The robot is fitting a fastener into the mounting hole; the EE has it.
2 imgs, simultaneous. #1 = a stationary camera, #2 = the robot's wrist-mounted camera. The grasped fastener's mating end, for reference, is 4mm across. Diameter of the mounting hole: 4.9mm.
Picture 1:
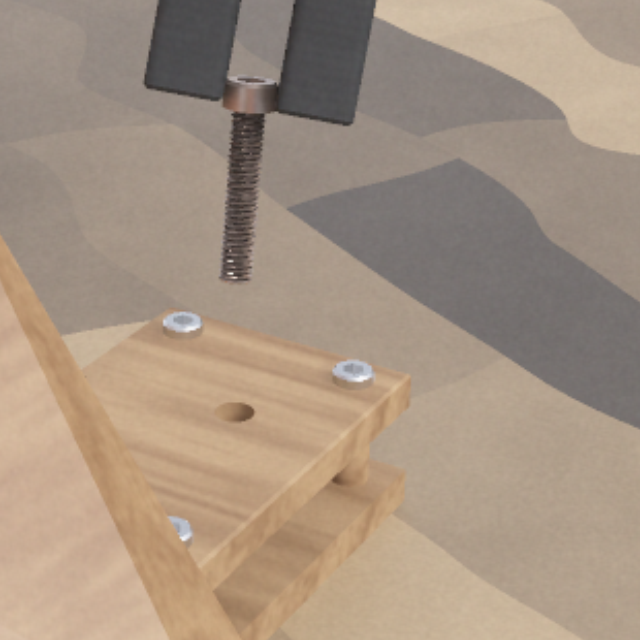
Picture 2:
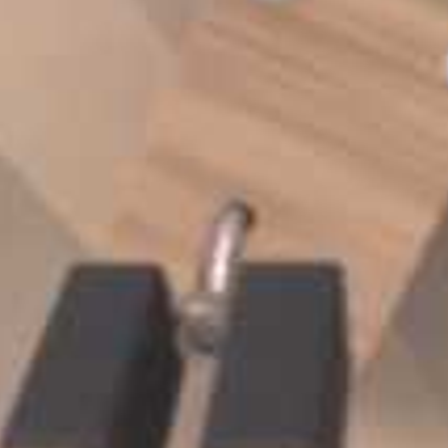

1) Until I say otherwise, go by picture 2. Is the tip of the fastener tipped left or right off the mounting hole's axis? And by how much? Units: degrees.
right, 3°

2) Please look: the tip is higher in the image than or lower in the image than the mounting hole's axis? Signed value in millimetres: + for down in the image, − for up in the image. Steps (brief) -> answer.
Tip at (228, 223), mounting hole at (237, 221)
Gap along the axis ≈ 20.2 mm
Pushed straight in, it lands at (234, 183)
Its miss has a component of 38.5 px up in the image
Scale that way ≈ 8.23 px/mm
Offset = 38.5 / 8.23 = 4.7 mm
=> -4.7

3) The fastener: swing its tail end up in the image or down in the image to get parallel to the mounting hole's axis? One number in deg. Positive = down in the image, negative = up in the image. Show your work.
Tip at (228, 223)
20 mm back along its center line: (211, 318)
If it were straight, that would be at (219, 278)
The difference has a component of 40.8 px down in the image
At about 11.3 px/mm, that's 40.8 / 11.3 = 3.6 mm
Its tail end leans asin(3.6 / 20) = 10° that way, so its tip points up in the image
=> -10

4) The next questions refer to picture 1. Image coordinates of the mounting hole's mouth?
(234, 412)

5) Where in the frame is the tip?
(235, 280)

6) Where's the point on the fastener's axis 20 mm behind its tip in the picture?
(248, 111)

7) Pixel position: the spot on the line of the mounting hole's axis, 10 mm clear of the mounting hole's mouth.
(235, 339)

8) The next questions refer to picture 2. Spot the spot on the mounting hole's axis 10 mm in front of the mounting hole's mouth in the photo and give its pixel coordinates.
(234, 242)

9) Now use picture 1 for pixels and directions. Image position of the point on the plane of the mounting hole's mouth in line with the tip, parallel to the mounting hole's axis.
(232, 431)
